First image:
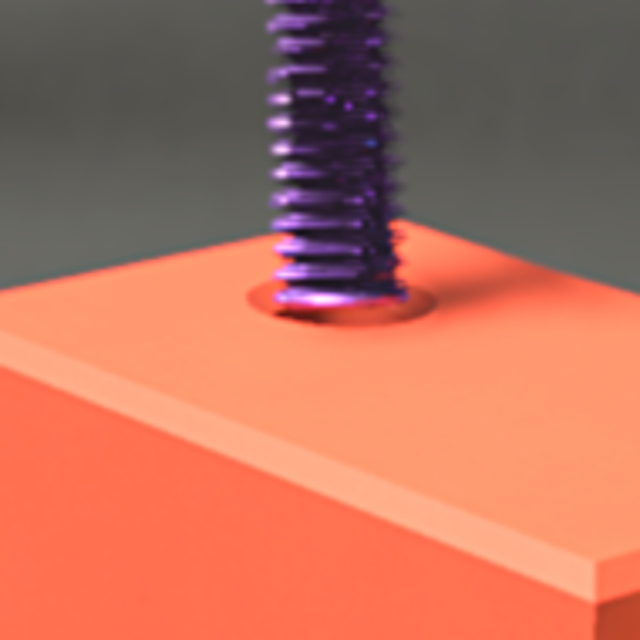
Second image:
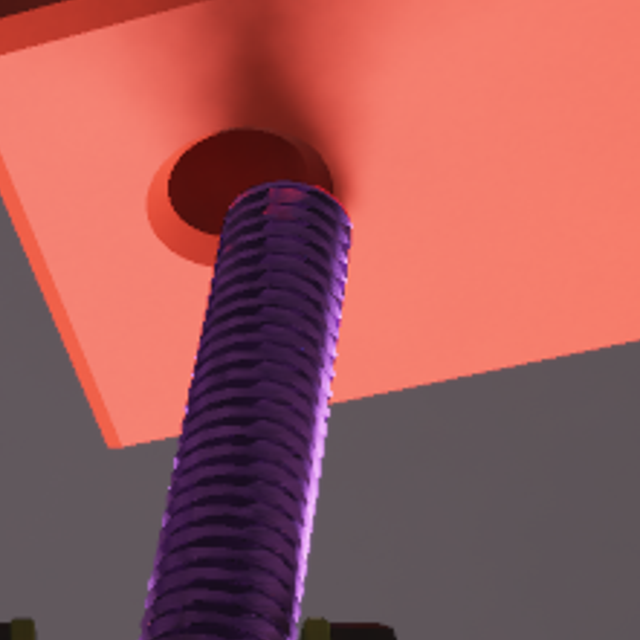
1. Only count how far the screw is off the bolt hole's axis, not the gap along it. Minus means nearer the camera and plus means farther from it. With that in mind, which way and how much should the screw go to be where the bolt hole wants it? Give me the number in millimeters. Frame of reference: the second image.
-3 mm
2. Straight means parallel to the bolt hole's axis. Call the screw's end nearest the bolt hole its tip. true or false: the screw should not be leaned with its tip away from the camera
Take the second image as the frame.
true
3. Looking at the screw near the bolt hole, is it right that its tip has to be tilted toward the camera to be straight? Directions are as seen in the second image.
Yes
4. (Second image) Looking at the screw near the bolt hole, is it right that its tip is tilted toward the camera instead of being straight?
No
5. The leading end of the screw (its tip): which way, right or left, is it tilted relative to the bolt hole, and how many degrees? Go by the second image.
Right, 11°
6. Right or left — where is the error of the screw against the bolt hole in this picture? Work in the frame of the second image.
Right
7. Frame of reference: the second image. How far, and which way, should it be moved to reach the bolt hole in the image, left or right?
4 mm left
